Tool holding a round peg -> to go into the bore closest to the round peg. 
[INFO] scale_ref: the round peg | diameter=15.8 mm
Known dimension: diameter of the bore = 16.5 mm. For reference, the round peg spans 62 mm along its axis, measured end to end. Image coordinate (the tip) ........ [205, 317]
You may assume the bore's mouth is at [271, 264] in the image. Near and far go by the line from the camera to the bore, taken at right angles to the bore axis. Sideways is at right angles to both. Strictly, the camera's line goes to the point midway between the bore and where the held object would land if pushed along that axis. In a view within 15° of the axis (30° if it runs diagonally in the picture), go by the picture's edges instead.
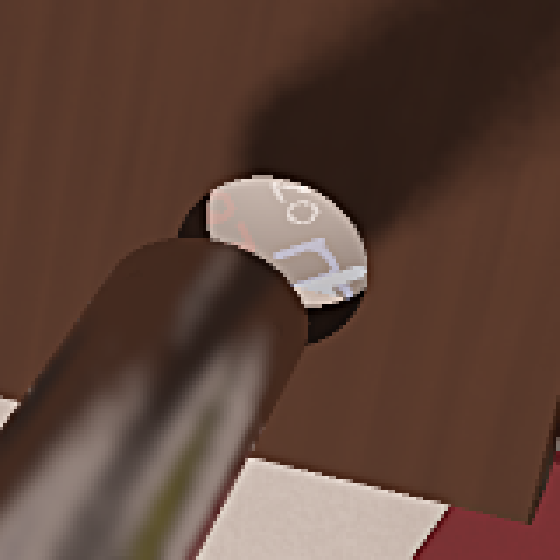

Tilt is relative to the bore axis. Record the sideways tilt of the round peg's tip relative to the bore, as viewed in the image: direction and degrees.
Left, 5.5°
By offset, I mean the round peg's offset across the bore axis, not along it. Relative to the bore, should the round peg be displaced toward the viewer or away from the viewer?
Away from the viewer
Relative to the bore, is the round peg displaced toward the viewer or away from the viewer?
Toward the viewer
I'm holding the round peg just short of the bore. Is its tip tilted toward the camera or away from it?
Toward the camera.
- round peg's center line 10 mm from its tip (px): [135, 434]
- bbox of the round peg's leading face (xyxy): [101, 237, 308, 394]
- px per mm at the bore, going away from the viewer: 10.3
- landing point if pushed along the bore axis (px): [273, 226]
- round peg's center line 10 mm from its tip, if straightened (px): [130, 418]
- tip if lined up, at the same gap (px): [203, 357]
